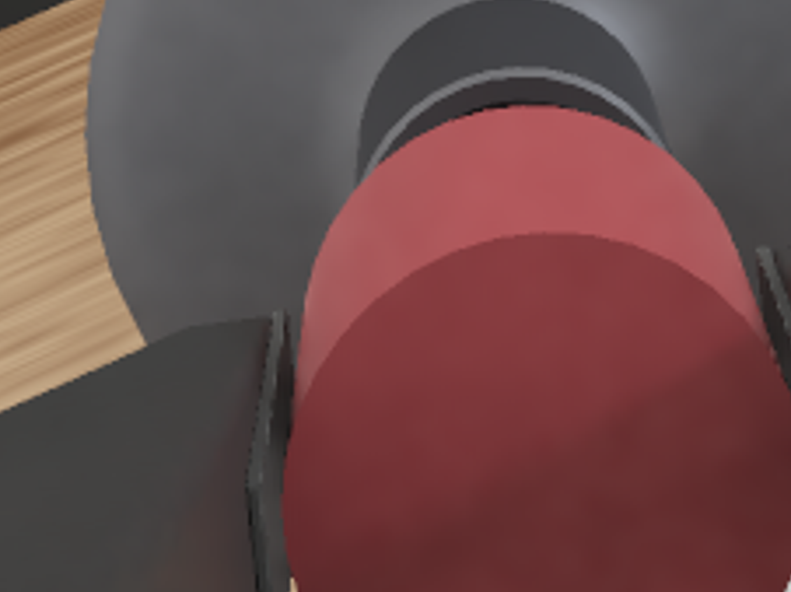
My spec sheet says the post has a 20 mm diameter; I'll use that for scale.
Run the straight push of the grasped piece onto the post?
Yes. It's lined up and straight, so push it straight on.
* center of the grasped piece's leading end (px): (526, 326)
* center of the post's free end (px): (520, 239)
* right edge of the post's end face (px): (681, 217)
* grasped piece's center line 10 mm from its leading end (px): (537, 418)
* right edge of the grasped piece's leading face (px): (745, 295)
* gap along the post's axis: 11.4 mm
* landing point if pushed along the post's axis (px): (516, 239)
